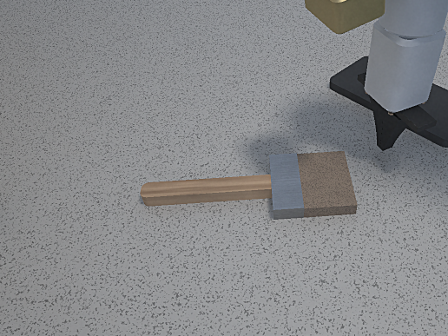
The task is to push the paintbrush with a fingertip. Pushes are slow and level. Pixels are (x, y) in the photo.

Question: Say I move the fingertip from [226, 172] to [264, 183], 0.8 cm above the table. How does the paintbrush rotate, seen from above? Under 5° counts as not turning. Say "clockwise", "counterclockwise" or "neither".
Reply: counterclockwise
